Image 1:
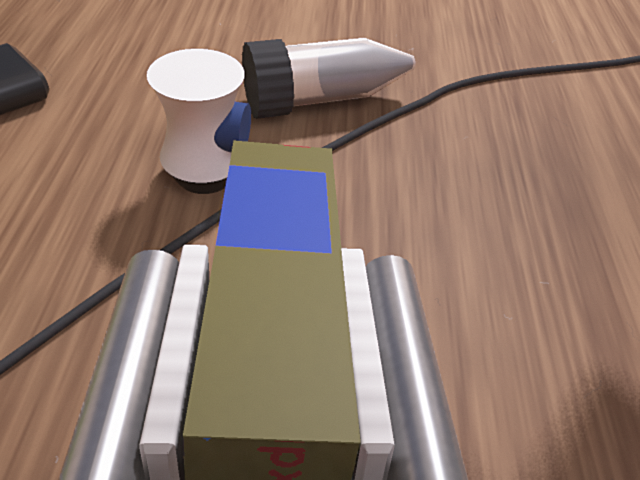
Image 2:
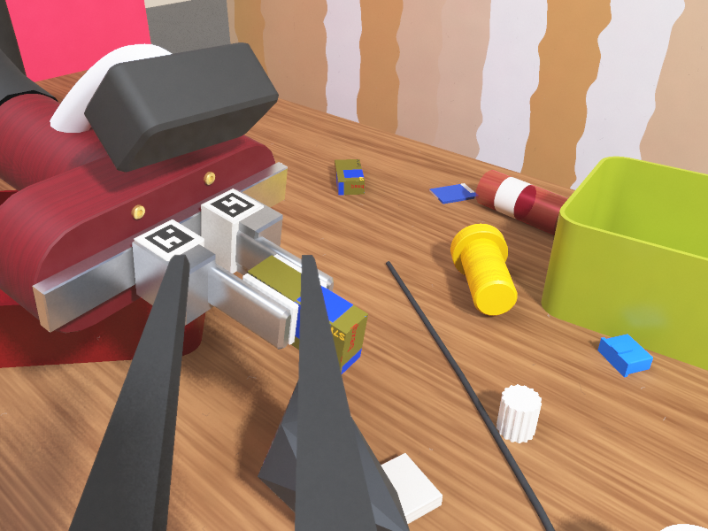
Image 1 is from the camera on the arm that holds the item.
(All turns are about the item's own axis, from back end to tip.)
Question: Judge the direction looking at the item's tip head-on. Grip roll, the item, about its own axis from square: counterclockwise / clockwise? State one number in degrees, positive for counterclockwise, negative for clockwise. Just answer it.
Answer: 3

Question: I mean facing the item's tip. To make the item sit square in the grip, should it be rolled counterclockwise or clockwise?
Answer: Clockwise

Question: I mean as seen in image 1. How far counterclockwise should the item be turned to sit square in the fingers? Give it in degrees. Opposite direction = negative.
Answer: 3

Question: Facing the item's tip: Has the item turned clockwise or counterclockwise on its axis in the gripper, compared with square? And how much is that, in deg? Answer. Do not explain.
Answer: 3 deg counterclockwise
